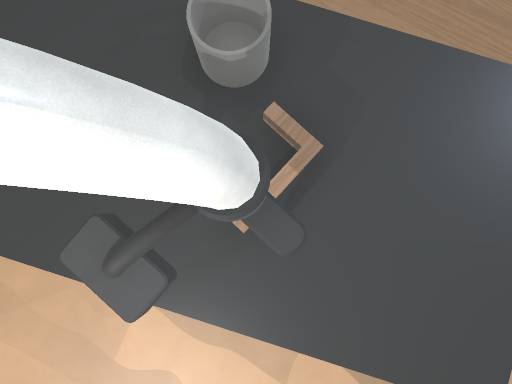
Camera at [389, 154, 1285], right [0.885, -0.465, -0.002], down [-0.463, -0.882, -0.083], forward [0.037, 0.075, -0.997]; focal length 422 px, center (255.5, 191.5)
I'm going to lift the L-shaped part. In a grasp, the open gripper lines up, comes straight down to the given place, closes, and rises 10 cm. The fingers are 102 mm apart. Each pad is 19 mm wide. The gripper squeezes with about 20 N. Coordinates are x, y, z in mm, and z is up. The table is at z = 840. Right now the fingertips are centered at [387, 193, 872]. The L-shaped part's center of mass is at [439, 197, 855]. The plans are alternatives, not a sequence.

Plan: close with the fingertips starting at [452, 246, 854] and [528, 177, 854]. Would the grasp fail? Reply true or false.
true

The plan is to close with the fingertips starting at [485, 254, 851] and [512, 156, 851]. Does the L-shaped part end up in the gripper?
No.

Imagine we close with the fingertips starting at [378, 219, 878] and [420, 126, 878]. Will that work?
No
